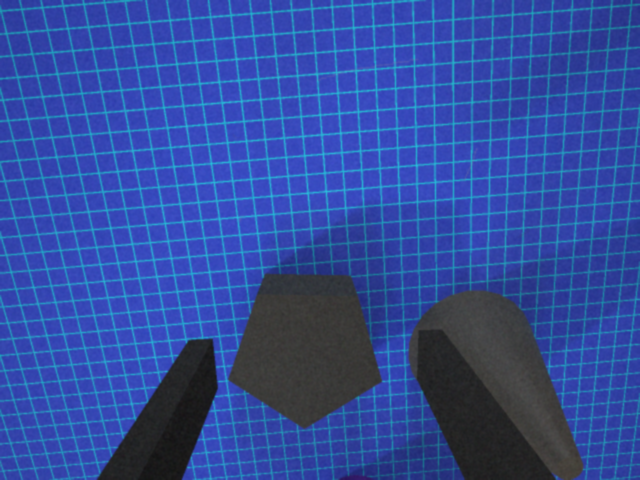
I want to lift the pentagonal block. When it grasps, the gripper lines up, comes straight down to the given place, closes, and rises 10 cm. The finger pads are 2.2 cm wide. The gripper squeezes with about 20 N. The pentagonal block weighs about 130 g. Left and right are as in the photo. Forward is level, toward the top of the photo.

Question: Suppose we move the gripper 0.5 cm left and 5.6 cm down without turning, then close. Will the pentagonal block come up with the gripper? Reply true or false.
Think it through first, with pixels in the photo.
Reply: Open fingertips: [233, 304] and [378, 298]
Their height above the table: 1.9 cm
Way in: clear.
The fingers overlap it by 1.4 cm from their tips.
Width at the pads: 6.3 cm
Once gripped, the pads press on it about 20° from head-on.
Weight: about 130 g
Center of mass: [306, 342], 2.8 cm horizontally from the middle of where it's gripped
The pads can hold that.
Answer: true

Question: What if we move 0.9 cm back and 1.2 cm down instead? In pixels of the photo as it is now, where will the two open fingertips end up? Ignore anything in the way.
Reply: [224, 364] and [407, 357]

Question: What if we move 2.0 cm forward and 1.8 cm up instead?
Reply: [199, 335] and [434, 325]

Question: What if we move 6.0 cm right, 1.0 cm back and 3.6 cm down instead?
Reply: [357, 339] and [513, 332]

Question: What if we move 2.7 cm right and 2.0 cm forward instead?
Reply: [285, 312] and [489, 304]

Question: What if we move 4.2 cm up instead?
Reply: [180, 441] and [457, 428]

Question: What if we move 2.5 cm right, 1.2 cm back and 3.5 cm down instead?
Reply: [287, 343] and [445, 337]
